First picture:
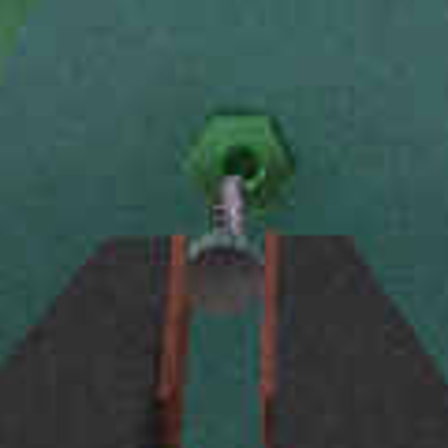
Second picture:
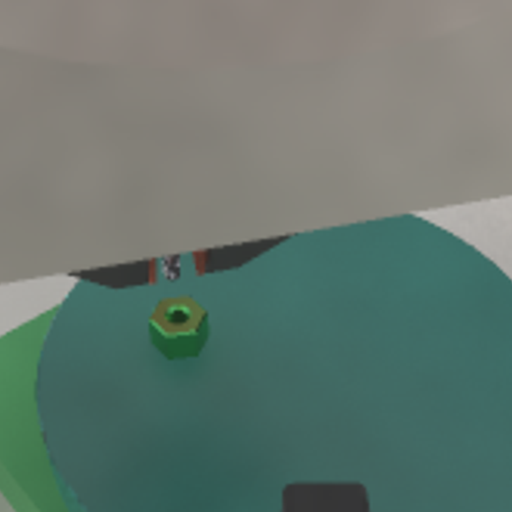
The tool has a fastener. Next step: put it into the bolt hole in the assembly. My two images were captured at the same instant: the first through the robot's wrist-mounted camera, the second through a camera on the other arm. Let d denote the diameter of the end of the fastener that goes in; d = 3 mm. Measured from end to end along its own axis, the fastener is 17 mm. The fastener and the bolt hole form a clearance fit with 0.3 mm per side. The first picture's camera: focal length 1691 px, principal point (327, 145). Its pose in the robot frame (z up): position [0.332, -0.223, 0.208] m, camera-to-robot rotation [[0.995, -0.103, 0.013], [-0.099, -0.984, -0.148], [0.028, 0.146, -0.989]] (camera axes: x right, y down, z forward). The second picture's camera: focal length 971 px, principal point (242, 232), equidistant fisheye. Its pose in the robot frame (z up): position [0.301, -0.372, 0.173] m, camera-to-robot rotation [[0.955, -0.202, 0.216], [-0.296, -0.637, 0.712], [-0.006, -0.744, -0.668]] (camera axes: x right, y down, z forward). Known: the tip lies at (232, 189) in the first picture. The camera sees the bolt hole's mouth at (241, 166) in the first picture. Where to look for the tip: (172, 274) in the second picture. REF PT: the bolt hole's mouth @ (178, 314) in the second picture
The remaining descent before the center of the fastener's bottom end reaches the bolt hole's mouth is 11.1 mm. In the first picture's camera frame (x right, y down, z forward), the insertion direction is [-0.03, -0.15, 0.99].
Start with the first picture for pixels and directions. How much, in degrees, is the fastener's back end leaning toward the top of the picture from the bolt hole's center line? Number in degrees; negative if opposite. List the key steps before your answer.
Tip at (232, 189)
10 mm back along its center line: (227, 240)
If it were straight, that would be at (229, 209)
The difference has a component of 32.1 px toward the bottom of the picture
At about 11.15 px/mm, that's 32.1 / 11.15 = 2.9 mm
Its back end leans asin(2.9 / 10) = 17° that way, so its tip points toward the top of the picture
So: -17
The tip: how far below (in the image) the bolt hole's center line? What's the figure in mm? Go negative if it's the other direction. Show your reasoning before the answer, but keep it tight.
Tip at (232, 189), bolt hole at (241, 166)
Gap along the axis ≈ 11.1 mm
Pushed straight in, it lands at (235, 170)
Its miss has a component of 3.9 px toward the bottom of the picture
Scale that way ≈ 9.85 px/mm
Offset = 3.9 / 9.85 = 0.4 mm
So: 0.4
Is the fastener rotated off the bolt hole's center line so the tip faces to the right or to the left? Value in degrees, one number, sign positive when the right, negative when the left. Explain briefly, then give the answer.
Tip at (232, 189)
10 mm back along its center line: (227, 240)
If it were straight, that would be at (229, 209)
The difference has a component of 2.5 px to the left
At about 11.36 px/mm, that's 2.5 / 11.36 = 0.2 mm
Its back end leans asin(0.2 / 10) = 1° that way, so its tip points to the right
So: 1
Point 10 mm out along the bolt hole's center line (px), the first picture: (238, 183)
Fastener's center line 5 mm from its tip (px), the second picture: (171, 260)
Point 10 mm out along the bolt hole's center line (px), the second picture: (175, 276)
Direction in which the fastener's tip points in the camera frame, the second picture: [-0.03, 0.52, 0.85]
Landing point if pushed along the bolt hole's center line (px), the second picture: (175, 316)
